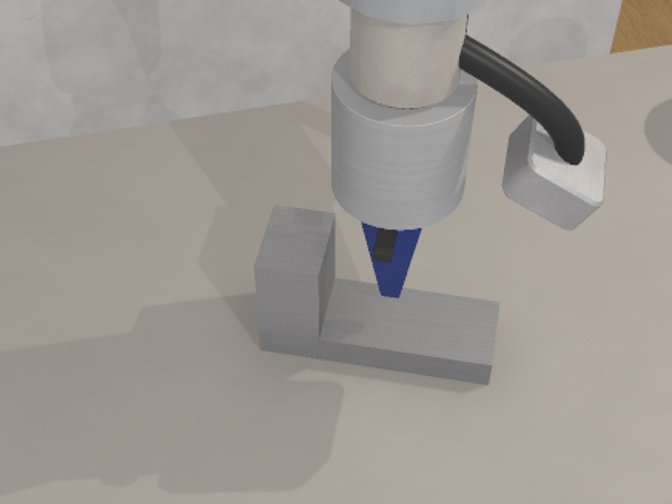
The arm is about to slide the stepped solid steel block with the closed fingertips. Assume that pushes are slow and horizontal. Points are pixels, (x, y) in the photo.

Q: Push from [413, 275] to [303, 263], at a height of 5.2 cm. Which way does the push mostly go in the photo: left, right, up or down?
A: left

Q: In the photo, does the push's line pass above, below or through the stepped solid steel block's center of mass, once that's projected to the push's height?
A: Through it

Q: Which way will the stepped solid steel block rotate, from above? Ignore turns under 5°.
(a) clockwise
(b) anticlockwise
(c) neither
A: c
